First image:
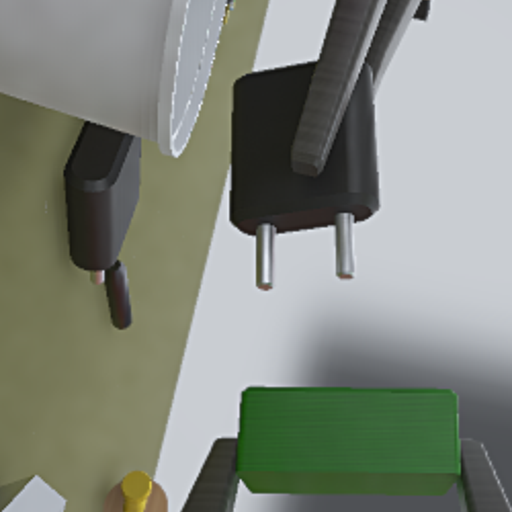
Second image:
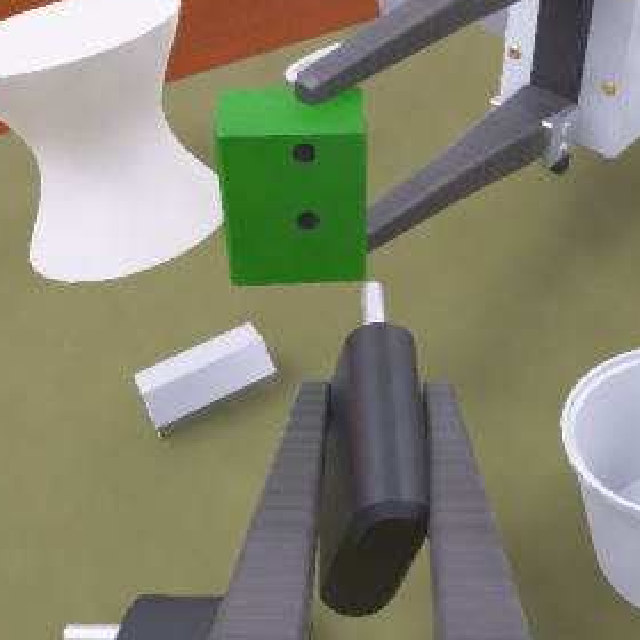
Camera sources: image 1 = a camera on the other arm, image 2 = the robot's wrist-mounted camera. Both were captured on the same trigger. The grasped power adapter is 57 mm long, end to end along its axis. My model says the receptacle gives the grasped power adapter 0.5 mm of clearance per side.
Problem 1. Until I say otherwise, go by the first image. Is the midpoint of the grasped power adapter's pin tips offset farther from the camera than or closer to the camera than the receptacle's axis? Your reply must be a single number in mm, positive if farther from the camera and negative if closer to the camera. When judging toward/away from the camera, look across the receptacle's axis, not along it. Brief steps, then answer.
The first image: tip at (305, 282), receptacle at (381, 402)
The second image: tip at (360, 318), receptacle at (306, 187)
Let g be the gap along the axis, d the offset away from the first image's camera, and s the offset to the right in the first image
s ≈ -17.6 mm
In the first image it looks 26.5 mm out along the axis: 0.97 g - 0.23 d - 0.01 s = 26.5
In the second image it looks 11.8 mm across the axis (right is positive): -1.0 d - 0.05 s = 11.8
Solving: g = 24.5 mm, d = -10.9 mm
So: -10.9

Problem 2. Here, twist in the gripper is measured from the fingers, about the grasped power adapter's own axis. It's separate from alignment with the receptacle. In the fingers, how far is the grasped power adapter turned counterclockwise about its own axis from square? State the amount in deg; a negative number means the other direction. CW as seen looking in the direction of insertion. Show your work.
Across its tip, its midline runs from (256, 288) to (355, 275)
Square in the fingers, that would run from (254, 284) to (356, 280)
So it's rolled about 14° clockwise
So: -14

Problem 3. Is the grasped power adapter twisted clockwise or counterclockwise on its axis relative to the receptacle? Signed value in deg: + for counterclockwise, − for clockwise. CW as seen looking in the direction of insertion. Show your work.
Across its tip, its midline runs from (256, 288) to (355, 275)
Matched to the receptacle, that would run from (254, 284) to (356, 280)
So it's rolled about 14° clockwise
So: -14

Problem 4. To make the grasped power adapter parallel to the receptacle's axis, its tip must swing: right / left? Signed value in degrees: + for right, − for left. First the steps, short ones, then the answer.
Tip at (305, 282)
50 mm back along its center line: (302, 98)
If it were straight, that would be at (312, 97)
The difference has a component of 10.2 px left
At about 3.98 px/mm, that's 10.2 / 3.98 = 2.6 mm
Its tail end leans asin(2.6 / 50) = 3° that way, so its tip points right
So: -3

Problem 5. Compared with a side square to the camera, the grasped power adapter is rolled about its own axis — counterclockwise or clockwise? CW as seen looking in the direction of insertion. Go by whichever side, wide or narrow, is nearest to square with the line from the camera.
Clockwise

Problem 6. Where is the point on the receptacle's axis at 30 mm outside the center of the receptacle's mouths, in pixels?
(380, 278)

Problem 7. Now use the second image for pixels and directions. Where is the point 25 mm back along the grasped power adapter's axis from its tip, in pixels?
(366, 413)

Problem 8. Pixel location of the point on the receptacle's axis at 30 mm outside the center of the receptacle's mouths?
(306, 277)

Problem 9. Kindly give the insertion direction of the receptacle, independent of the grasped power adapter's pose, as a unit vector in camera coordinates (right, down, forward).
[-0.08, -0.58, 0.81]

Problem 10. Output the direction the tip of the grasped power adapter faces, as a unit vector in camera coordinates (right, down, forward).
[-0.08, -0.62, 0.78]

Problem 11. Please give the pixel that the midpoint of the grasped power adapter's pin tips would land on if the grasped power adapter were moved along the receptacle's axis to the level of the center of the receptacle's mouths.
(355, 245)

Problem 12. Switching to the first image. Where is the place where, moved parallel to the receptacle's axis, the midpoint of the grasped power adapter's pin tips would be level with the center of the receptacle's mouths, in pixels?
(301, 388)

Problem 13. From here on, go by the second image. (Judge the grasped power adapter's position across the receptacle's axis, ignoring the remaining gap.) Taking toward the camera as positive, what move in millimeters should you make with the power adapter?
17.6 mm

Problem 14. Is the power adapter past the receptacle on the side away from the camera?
Yes
